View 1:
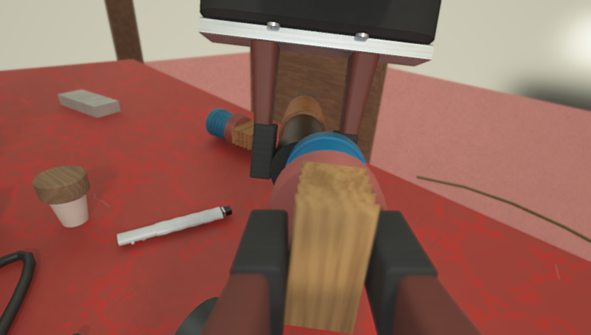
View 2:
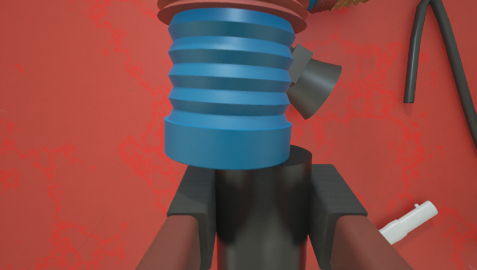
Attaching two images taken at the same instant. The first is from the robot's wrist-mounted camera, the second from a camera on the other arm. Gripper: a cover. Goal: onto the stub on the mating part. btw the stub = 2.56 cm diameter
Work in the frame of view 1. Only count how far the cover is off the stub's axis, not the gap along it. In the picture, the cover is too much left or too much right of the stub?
Too much right
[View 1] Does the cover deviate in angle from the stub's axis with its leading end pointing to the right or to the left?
right
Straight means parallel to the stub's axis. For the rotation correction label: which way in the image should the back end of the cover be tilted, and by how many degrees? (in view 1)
Right, 3°
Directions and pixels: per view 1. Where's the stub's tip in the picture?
(302, 172)
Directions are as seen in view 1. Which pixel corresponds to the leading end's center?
(325, 170)
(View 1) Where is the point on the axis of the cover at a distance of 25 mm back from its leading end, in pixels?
(325, 195)
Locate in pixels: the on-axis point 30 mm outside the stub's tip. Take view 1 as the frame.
(301, 204)
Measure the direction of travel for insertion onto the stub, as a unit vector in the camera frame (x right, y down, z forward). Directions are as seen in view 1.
[0.01, -0.33, 0.94]
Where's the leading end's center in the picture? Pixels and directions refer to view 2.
(227, 151)
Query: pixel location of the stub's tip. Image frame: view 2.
(262, 152)
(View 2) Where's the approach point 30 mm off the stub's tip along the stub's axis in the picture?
(264, 32)
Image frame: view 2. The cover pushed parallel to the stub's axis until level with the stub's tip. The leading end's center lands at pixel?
(227, 154)
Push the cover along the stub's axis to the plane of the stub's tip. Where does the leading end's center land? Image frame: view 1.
(325, 169)
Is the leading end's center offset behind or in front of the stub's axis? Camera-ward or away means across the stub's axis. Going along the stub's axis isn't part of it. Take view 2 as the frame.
in front
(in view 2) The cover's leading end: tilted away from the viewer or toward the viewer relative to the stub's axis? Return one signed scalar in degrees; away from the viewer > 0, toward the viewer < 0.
-1
